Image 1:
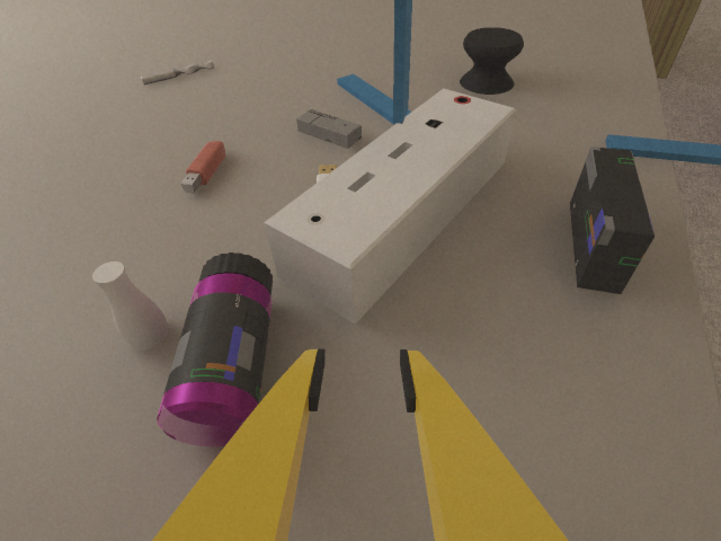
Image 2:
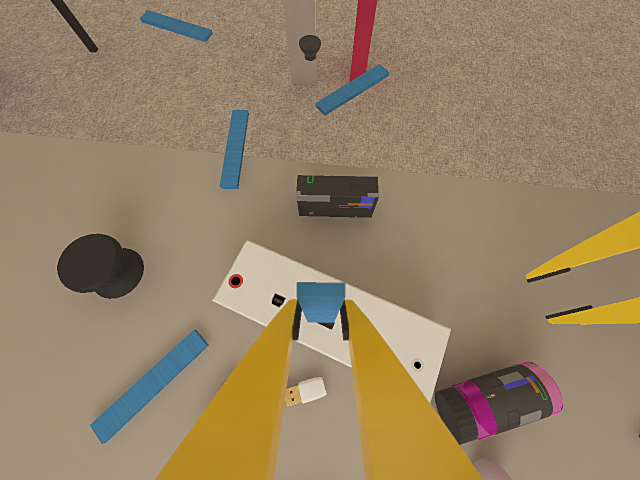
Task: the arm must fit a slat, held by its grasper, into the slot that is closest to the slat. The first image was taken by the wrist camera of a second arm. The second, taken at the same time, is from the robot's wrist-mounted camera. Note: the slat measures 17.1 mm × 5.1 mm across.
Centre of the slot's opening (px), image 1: [400, 150]
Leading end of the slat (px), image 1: [400, 115]
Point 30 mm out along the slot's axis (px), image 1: [401, 98]
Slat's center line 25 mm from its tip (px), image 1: [402, 67]
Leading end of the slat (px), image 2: [320, 318]
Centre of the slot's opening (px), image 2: [322, 321]
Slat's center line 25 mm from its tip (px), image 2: [320, 313]
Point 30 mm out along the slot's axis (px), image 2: [322, 316]
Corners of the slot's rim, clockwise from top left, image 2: [312, 312], [335, 322], [331, 330], [309, 319]
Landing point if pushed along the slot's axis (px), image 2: [320, 321]
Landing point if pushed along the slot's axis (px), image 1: [399, 149]

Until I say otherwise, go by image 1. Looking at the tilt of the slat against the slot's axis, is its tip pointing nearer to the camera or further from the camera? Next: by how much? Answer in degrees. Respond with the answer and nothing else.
0°

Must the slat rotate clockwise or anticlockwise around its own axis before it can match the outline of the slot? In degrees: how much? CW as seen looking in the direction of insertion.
24° clockwise
